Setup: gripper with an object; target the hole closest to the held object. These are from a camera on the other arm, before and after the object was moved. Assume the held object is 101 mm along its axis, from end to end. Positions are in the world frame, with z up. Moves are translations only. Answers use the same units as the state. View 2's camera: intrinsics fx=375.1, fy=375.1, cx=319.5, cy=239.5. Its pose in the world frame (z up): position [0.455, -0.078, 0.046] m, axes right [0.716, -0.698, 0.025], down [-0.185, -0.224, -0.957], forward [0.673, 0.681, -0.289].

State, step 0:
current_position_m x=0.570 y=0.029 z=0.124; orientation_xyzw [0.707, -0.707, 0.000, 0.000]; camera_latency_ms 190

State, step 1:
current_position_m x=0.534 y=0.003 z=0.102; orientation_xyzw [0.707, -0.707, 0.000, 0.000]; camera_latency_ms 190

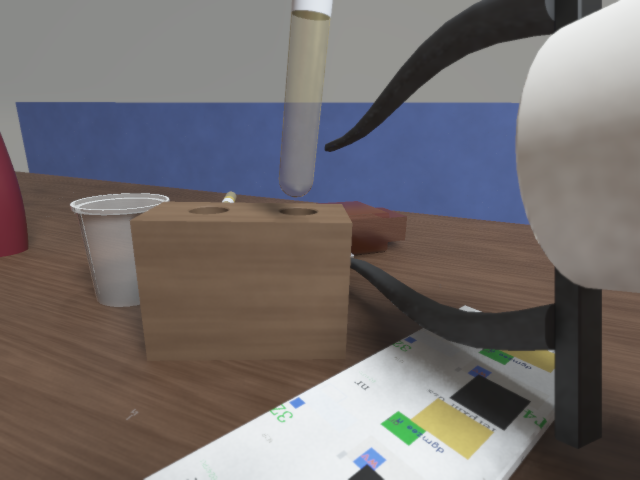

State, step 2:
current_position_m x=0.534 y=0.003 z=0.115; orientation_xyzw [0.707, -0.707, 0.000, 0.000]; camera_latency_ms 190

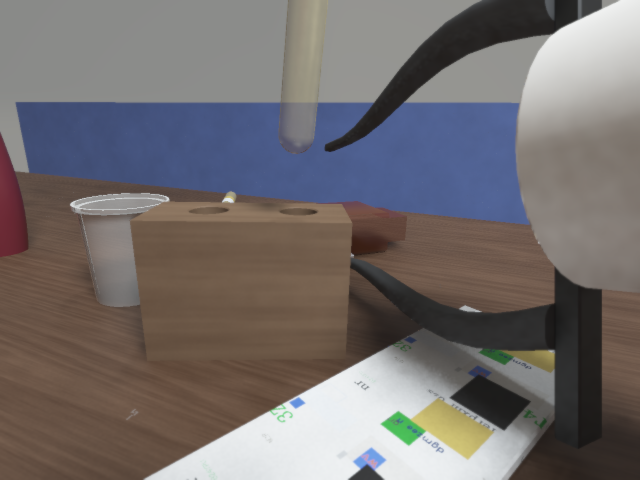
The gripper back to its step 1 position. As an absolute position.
x=0.534 y=0.003 z=0.102

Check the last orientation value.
[0.707, -0.707, 0.000, 0.000]

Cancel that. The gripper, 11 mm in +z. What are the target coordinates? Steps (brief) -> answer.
Now at x=0.534 y=0.003 z=0.115
Move by x=0.000 y=0.000 z=0.011
x: 0.534 + 0.000 = 0.534
y: 0.003 + 0.000 = 0.003
z: 0.115 + 0.011 = 0.126
Final answer: x=0.534 y=0.003 z=0.126
